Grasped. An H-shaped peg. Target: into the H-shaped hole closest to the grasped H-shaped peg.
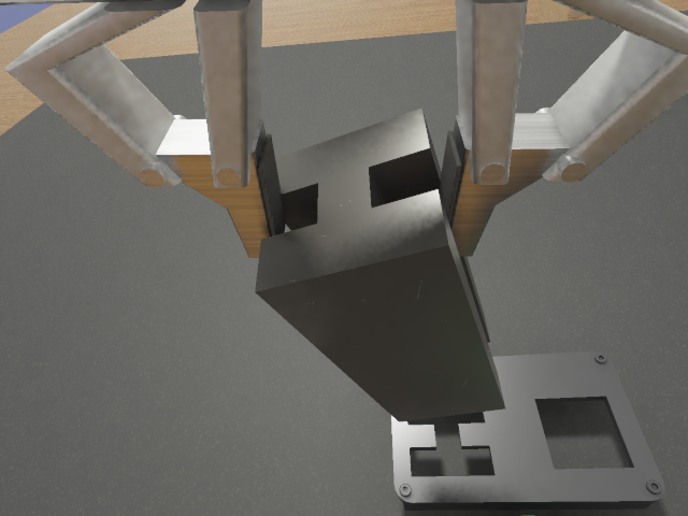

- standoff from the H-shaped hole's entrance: 75 mm
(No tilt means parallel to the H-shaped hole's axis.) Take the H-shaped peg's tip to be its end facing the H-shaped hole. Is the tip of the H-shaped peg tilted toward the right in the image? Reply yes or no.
yes
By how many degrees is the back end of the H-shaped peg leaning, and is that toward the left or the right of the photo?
11°, toward the left.
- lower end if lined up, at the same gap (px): [448, 362]
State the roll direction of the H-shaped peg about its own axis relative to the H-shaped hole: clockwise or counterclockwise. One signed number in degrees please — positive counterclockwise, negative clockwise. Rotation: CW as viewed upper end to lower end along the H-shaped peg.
1
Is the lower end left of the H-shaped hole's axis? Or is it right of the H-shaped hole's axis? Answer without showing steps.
left
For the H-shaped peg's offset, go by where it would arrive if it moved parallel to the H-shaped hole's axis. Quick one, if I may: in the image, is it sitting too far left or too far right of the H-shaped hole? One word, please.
left
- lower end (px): [442, 365]
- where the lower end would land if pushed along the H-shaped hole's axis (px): [443, 436]
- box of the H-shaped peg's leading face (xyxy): [391, 313, 505, 420]
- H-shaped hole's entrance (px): [447, 435]
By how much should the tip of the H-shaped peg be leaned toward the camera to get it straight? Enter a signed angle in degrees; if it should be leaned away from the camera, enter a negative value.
10°
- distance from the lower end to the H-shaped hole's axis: 3 mm
